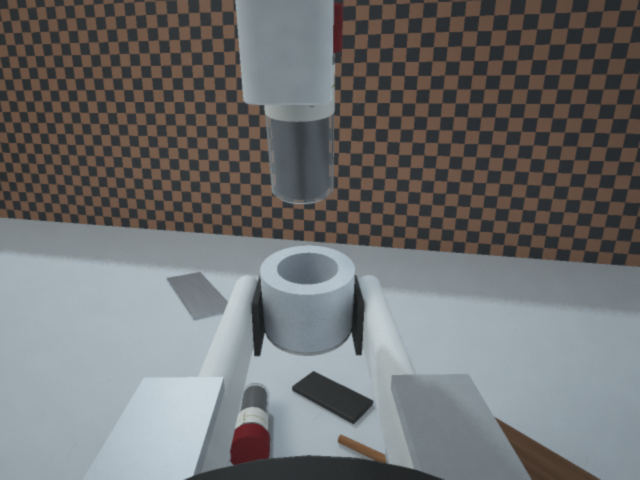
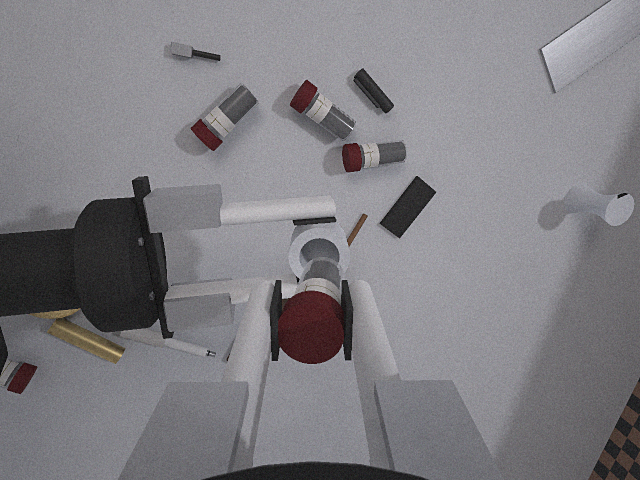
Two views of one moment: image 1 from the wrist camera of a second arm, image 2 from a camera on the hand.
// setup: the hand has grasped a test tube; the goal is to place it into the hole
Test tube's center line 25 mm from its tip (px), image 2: (318, 297)
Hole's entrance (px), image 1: (307, 267)
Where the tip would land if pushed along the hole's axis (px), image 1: (304, 265)

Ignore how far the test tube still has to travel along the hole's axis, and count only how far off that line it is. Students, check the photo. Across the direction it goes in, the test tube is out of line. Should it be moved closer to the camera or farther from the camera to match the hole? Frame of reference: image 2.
Farther

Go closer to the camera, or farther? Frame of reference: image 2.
Farther.
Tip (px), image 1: (302, 190)
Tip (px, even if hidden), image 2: (323, 275)
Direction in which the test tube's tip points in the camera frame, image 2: [0.10, -0.30, 0.95]

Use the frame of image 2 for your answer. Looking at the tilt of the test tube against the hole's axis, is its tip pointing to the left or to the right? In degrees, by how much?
Right, 7 deg

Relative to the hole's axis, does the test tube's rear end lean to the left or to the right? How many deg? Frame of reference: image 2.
Left, 7 deg
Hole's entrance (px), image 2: (319, 257)

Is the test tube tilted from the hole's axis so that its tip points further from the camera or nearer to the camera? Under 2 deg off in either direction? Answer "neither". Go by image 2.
neither
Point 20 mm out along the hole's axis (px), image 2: (320, 270)
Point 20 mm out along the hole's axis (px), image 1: (307, 220)
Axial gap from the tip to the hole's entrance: 30.9 mm
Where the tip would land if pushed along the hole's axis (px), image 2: (321, 255)

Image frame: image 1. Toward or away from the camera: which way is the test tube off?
Away from the camera

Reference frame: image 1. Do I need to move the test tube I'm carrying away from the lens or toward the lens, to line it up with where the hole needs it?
I need to move it toward the lens.
